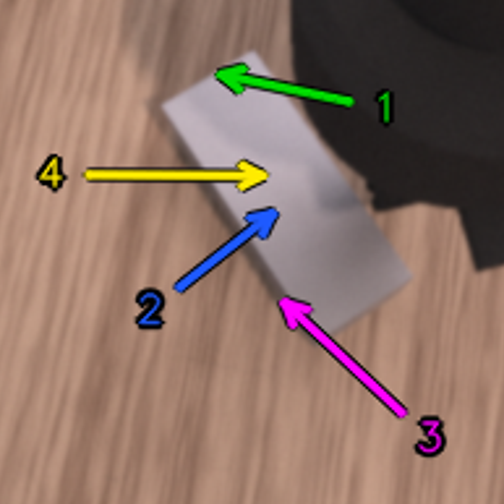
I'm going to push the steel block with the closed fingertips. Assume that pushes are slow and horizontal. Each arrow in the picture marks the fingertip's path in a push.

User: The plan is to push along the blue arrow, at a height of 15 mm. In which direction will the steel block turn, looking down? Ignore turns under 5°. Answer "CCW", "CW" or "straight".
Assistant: straight
